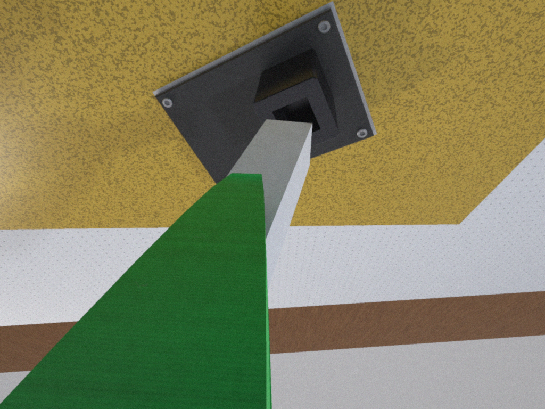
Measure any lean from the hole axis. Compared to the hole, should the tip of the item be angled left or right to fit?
Left.
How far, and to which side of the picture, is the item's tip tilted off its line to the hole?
10° to the right
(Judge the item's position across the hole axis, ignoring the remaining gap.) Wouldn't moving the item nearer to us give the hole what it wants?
No
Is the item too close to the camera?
Yes.
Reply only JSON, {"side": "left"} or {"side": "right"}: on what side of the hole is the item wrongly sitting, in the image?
{"side": "left"}
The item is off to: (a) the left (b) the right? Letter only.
a
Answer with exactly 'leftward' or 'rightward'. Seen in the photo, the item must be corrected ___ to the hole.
rightward
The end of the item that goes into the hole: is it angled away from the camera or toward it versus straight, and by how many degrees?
Away from the camera, 5°
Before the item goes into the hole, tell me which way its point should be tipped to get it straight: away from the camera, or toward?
Toward
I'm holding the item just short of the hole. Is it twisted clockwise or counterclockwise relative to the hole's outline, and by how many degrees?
Clockwise, 25 degrees.
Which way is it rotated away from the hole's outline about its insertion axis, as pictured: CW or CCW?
CW
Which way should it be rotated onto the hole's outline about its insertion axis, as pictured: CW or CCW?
CCW
